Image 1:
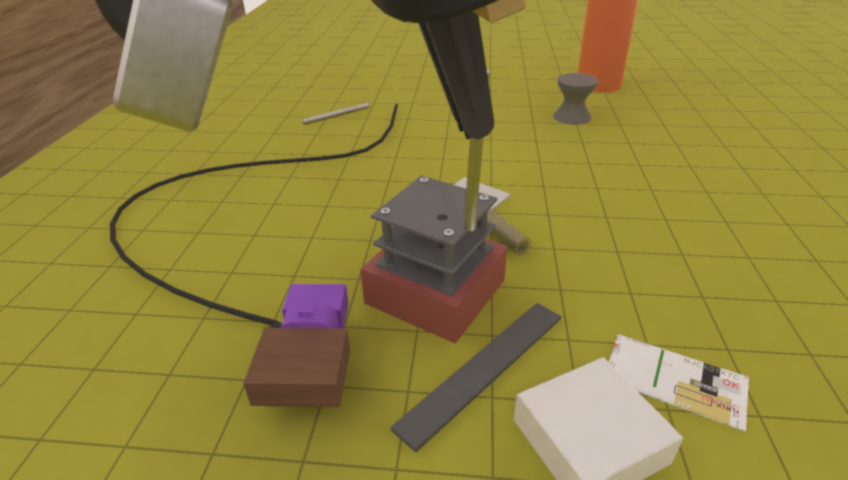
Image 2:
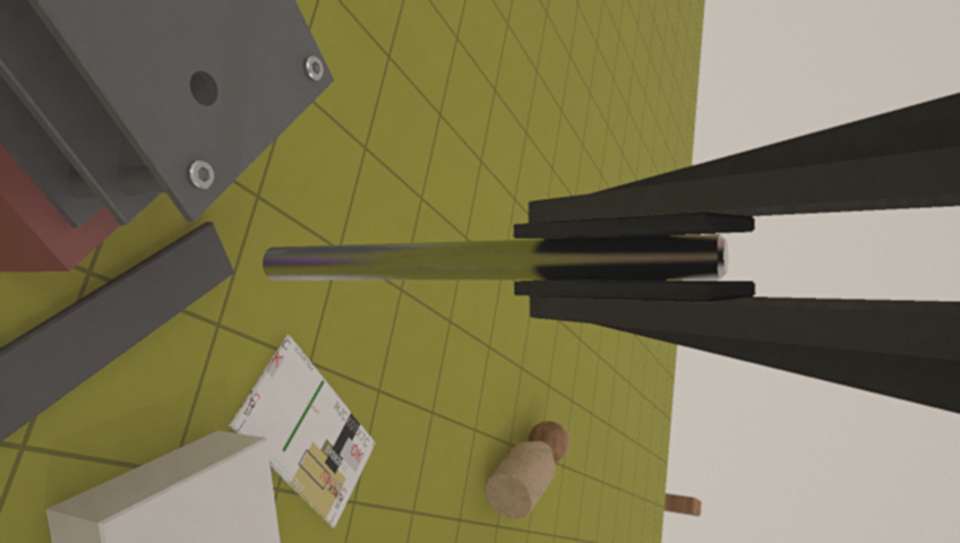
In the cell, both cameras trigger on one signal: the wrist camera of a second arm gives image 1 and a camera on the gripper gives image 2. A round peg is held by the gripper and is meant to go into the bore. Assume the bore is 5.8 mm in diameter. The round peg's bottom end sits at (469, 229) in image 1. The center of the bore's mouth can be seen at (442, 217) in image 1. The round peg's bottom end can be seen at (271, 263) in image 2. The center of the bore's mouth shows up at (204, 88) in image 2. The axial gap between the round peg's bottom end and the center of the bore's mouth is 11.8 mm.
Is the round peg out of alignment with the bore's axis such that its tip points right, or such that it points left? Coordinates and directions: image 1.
left
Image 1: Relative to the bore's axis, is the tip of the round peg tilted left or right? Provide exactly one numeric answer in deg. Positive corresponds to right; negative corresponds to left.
-2
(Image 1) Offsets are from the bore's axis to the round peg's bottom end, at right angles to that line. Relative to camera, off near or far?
Near
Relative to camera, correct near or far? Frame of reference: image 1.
Far
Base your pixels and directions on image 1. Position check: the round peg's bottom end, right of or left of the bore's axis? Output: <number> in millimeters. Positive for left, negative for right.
-13
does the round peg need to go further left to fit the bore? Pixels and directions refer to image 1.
yes
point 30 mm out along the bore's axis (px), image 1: (442, 164)
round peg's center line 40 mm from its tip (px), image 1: (476, 147)
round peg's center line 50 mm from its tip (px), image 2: (559, 259)
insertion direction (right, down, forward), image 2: [-0.88, 0.01, 0.47]
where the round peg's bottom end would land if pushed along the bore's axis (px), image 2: (220, 264)
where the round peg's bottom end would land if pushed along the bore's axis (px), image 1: (468, 250)
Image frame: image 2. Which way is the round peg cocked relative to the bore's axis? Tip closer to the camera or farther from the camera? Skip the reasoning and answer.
closer
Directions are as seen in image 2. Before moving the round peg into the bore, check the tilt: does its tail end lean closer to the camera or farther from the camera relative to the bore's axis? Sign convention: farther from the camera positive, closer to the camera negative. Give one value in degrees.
2
